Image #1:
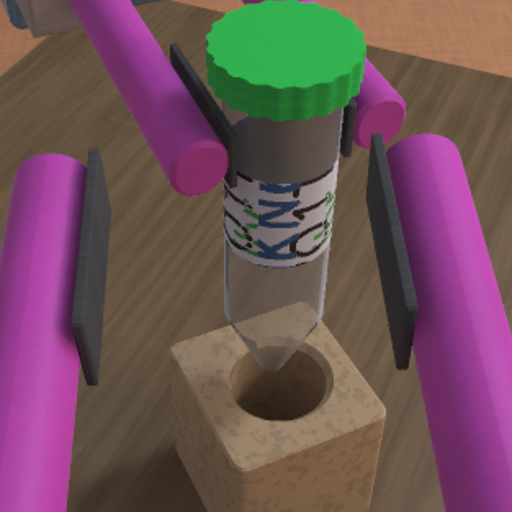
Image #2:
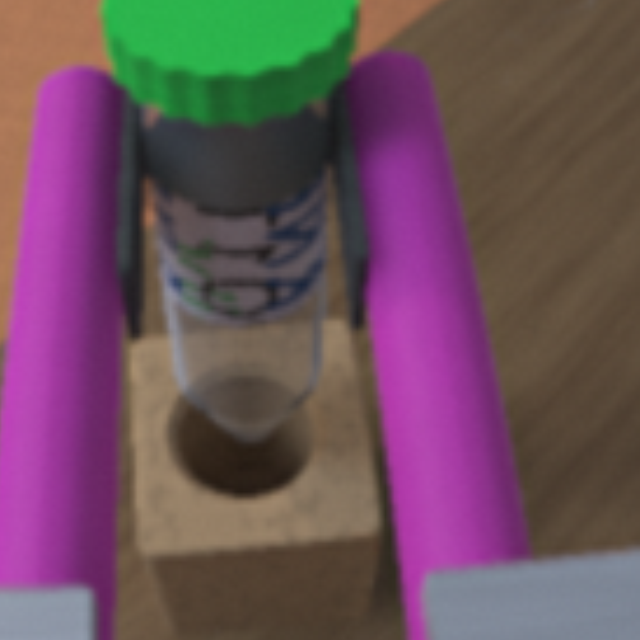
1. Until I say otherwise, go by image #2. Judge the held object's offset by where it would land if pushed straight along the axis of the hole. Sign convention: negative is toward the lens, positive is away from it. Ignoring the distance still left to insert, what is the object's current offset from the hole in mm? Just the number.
-2
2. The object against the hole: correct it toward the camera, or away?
away
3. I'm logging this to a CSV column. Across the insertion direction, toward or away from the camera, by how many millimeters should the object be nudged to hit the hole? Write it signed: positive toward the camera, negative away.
-2
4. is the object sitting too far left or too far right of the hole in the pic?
too far right
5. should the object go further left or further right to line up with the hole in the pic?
further left
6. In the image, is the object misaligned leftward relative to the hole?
No
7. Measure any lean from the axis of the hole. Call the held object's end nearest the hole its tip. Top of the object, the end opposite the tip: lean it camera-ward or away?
Camera-ward
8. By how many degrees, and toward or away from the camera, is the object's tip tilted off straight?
2.3 degrees, toward the camera.
